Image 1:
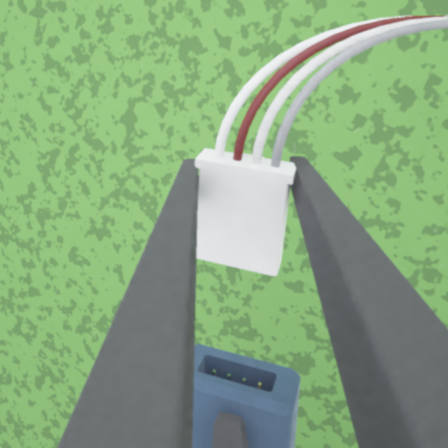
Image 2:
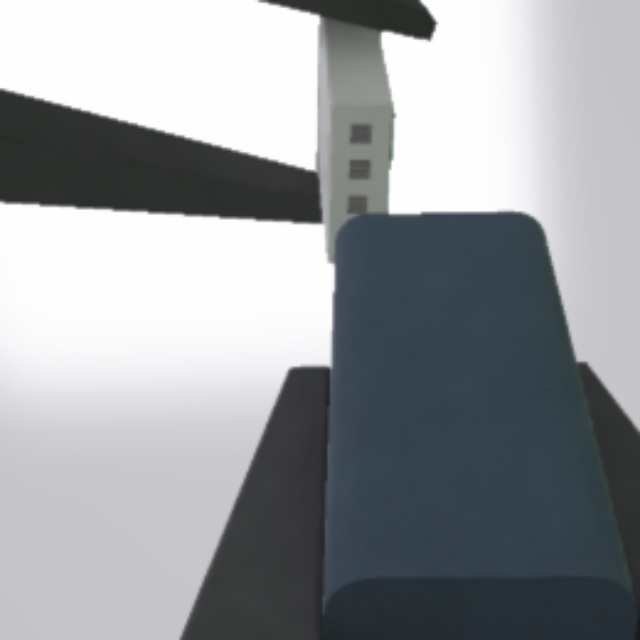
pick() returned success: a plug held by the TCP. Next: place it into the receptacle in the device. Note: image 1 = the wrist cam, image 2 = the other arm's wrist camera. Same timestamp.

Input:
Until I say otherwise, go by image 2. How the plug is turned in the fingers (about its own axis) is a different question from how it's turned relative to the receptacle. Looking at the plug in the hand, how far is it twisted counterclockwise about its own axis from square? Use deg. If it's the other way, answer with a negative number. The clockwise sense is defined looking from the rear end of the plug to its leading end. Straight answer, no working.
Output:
-16
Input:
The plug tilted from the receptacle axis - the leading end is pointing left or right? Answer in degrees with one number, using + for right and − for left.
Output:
3
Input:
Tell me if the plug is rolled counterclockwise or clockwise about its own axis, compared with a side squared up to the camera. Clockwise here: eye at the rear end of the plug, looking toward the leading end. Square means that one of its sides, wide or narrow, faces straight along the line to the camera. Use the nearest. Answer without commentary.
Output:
counterclockwise
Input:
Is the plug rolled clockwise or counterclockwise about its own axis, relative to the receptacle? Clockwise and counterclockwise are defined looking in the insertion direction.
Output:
counterclockwise
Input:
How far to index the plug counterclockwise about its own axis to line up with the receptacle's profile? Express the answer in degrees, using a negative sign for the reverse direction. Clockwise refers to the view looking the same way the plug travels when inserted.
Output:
-3
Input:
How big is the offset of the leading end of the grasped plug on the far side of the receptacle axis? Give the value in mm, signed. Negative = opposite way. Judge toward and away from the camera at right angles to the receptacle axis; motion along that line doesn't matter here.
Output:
-1
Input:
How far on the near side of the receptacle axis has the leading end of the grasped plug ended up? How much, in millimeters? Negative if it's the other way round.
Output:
1
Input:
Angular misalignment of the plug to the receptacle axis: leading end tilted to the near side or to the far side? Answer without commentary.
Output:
far side
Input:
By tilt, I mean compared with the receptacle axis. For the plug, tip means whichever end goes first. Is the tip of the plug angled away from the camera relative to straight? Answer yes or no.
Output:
yes
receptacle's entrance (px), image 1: (236, 372)
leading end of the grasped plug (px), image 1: (237, 260)
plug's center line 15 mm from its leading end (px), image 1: (242, 203)
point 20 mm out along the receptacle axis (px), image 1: (239, 306)
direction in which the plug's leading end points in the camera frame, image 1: [-0.05, 0.94, 0.33]
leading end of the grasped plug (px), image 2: (359, 187)
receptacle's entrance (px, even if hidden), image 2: (428, 369)
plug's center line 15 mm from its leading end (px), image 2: (351, 125)
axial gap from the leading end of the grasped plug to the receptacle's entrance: 36 mm
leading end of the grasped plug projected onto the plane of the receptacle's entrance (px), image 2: (359, 367)
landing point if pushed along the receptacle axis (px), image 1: (231, 388)
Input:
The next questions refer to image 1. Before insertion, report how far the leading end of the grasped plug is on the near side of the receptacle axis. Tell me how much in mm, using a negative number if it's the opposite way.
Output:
6
